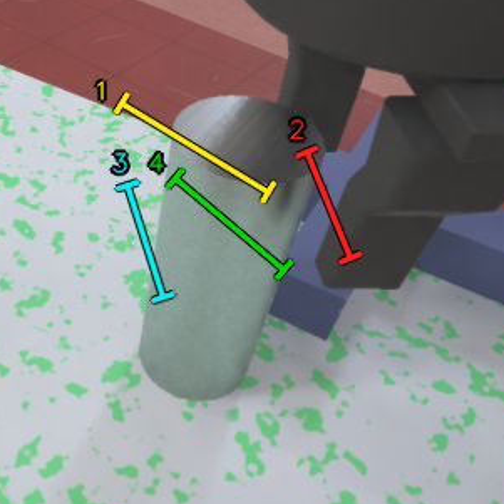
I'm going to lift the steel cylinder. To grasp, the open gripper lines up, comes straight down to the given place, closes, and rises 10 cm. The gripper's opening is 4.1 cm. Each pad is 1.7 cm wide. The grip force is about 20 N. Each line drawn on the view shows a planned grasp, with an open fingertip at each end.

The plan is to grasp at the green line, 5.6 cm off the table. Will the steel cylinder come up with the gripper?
Yes.
